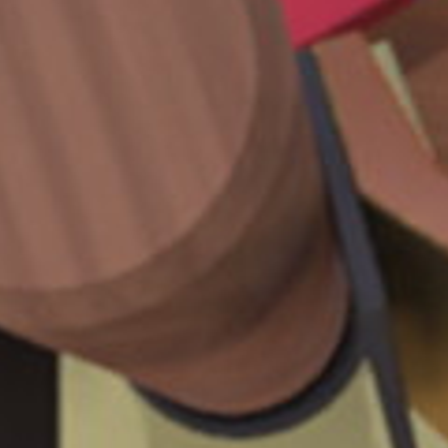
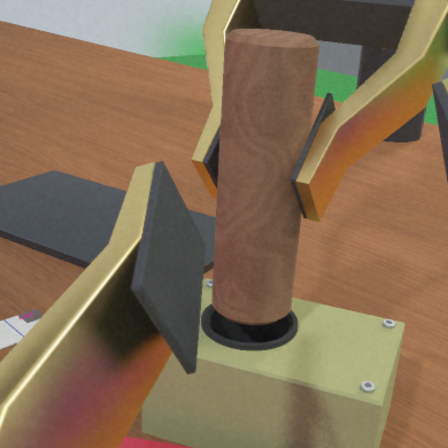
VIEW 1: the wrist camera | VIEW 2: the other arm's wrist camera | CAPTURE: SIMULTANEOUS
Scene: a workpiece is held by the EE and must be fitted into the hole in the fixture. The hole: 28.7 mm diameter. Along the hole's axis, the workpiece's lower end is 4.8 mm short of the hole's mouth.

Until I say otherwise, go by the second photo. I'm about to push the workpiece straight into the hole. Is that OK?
Yes. It's lined up and straight, so guide it straight in.
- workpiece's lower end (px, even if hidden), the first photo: x=231, y=299
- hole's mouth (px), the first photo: x=237, y=303
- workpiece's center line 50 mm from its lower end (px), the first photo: x=166, y=222
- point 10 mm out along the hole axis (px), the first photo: x=228, y=291
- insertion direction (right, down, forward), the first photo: [0.22, 0.10, 0.97]
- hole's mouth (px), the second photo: x=249, y=319
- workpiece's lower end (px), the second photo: x=251, y=307
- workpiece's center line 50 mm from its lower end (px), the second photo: x=262, y=171
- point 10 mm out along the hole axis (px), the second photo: x=251, y=294
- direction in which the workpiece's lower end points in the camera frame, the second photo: [-0.08, 0.91, 0.40]
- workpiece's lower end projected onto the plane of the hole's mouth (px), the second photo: x=250, y=319
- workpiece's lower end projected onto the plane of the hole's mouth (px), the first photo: x=236, y=305
